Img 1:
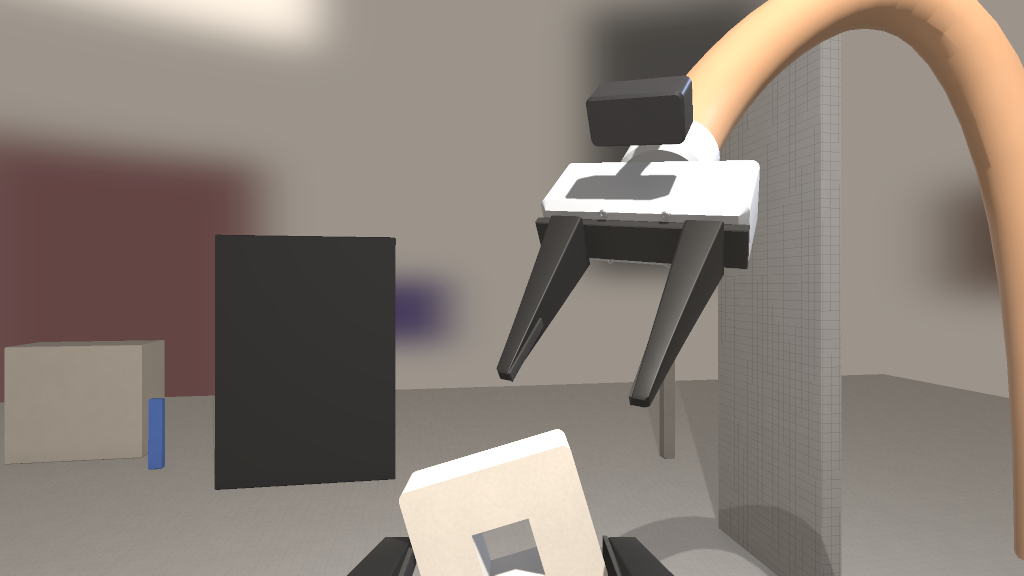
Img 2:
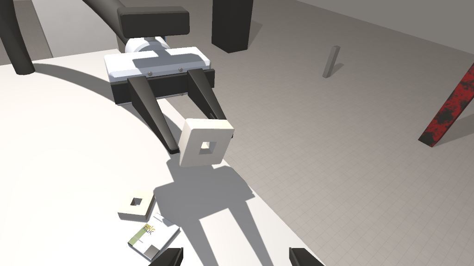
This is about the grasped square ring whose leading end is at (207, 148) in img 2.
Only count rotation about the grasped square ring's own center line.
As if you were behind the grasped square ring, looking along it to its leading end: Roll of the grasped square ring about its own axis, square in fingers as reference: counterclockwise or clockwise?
Counterclockwise
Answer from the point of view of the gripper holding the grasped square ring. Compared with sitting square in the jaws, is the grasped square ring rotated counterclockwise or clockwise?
Counterclockwise
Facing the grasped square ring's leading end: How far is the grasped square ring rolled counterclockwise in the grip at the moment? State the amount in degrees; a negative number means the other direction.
-16.7
